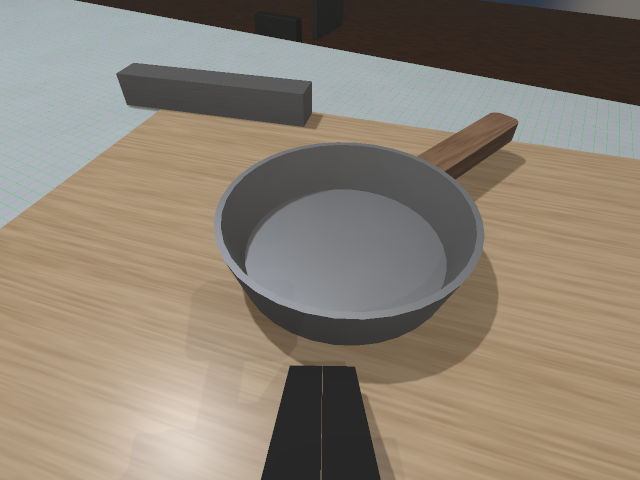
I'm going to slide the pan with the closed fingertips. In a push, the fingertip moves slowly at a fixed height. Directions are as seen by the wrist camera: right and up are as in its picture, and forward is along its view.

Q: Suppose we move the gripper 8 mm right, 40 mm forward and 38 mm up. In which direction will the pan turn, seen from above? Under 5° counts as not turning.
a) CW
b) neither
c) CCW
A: b
